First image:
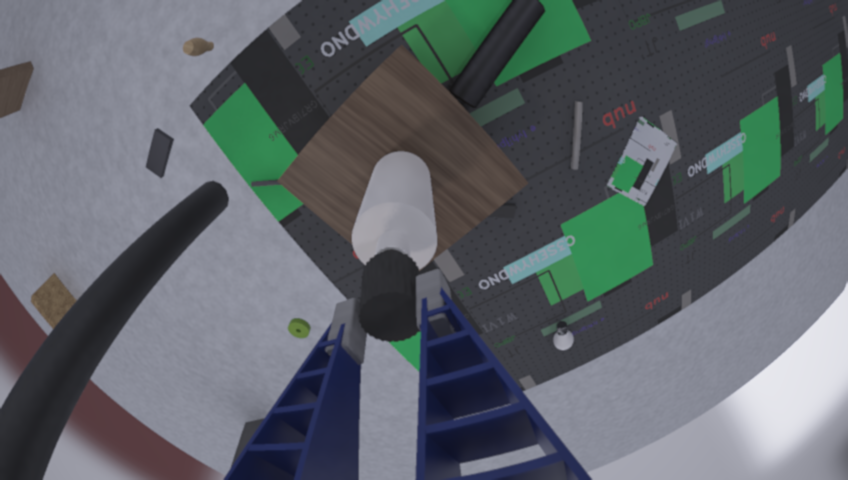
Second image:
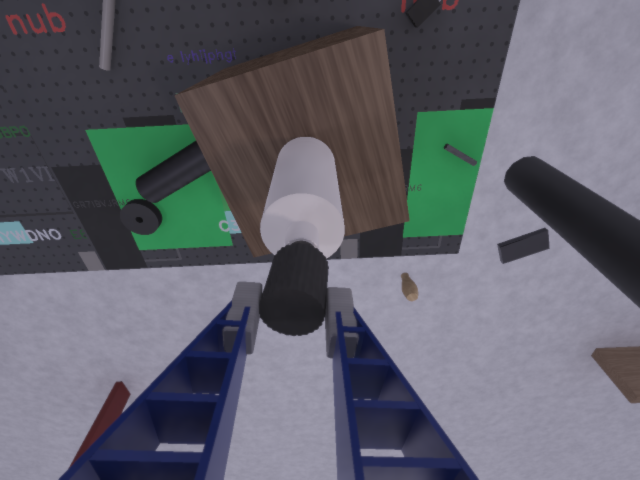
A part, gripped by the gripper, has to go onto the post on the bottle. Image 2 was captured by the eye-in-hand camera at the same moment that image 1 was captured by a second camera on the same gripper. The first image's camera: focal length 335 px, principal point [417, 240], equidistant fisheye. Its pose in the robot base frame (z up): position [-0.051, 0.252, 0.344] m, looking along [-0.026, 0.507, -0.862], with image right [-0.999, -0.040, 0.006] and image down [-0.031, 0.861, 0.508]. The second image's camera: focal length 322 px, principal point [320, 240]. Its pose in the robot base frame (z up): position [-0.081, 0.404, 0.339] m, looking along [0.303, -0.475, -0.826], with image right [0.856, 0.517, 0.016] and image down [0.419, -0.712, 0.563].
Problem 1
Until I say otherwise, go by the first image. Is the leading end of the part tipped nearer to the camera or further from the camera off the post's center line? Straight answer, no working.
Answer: further
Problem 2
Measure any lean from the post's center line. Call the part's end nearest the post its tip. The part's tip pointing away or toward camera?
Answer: away
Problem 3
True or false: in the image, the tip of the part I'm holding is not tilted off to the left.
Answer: False
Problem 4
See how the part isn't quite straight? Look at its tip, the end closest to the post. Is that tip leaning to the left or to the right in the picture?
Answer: Left
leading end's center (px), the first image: [391, 275]
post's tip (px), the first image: [392, 261]
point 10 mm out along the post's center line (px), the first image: [390, 276]
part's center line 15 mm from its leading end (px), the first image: [391, 298]
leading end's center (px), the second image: [300, 266]
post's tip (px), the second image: [301, 252]
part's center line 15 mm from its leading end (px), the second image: [295, 291]
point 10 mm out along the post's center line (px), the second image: [300, 267]
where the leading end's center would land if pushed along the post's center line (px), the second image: [301, 252]
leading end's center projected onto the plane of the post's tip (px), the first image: [392, 262]
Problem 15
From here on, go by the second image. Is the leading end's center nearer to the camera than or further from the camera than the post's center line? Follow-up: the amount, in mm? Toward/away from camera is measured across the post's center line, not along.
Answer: 0.2 mm nearer
